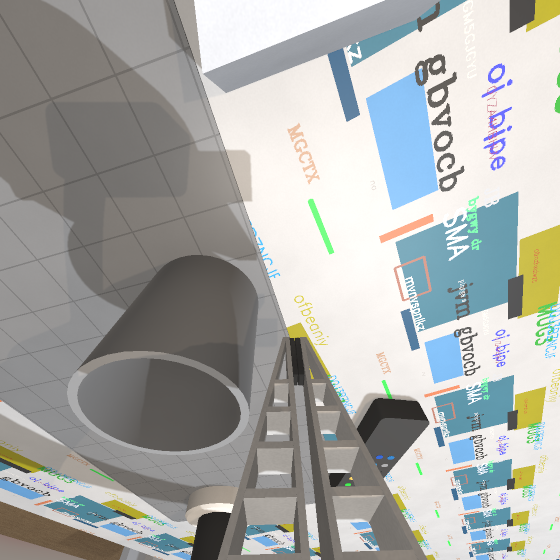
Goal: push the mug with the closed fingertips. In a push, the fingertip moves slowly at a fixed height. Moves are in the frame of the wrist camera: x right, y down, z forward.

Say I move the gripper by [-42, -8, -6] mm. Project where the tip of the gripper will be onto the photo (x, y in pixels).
[200, 327]

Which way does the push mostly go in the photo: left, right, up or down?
left

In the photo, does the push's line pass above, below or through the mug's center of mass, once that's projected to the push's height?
Above it

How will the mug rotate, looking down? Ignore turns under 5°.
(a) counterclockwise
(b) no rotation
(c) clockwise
a

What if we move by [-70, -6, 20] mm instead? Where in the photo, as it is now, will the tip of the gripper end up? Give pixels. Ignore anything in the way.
[163, 321]

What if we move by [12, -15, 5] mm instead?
[317, 308]

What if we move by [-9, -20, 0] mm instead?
[274, 298]

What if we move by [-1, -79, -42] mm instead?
[297, 112]

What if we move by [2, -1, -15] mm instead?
[300, 350]
